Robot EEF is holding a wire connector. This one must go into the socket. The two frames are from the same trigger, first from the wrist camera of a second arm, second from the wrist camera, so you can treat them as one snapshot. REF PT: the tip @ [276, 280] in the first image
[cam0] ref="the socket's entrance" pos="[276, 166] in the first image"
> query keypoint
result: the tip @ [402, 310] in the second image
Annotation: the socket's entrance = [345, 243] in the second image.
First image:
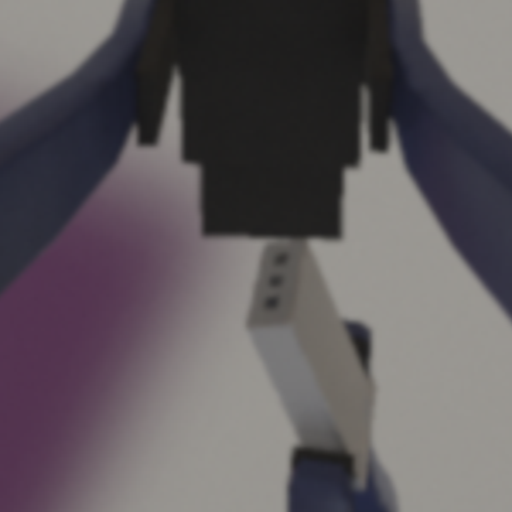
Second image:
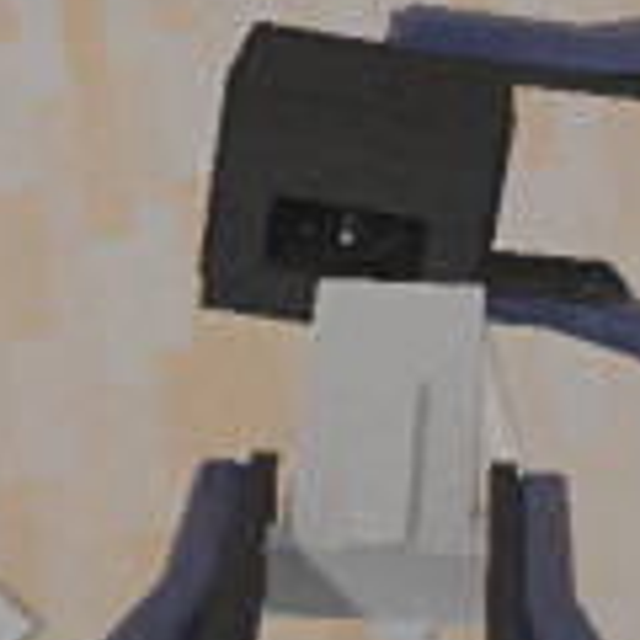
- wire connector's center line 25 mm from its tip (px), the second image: [378, 557]
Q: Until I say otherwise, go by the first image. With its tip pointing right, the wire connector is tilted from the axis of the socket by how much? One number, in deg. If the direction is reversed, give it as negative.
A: -18
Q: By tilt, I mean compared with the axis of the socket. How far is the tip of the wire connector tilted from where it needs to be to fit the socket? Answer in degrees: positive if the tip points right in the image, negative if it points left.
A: -18°
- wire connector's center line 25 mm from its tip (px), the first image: [341, 424]
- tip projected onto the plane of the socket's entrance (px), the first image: [276, 201]
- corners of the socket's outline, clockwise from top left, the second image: [270, 193], [431, 220], [418, 292], [259, 266]
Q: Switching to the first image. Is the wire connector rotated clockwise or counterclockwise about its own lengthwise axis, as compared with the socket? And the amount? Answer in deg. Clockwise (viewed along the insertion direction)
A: counterclockwise, 7°
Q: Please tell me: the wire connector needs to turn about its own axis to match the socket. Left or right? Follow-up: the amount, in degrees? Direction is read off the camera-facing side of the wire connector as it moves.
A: right, 7°
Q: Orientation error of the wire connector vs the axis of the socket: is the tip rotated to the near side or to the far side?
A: far side
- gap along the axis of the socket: 12.3 mm
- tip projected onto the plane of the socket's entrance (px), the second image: [409, 257]
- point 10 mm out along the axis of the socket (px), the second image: [335, 285]
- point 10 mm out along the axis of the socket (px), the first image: [276, 230]
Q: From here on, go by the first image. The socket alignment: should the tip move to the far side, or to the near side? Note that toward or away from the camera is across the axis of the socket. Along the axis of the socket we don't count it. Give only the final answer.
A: far side
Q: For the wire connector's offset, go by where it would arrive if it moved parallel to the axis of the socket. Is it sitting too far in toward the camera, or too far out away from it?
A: Too far in toward the camera
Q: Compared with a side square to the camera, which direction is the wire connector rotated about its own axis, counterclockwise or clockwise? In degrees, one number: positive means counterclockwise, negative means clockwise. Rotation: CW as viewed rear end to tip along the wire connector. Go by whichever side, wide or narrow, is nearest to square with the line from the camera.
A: +29
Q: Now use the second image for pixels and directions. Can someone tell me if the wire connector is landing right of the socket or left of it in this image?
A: It's landing right of it.
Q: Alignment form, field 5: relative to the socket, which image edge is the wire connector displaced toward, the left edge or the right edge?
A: Right edge
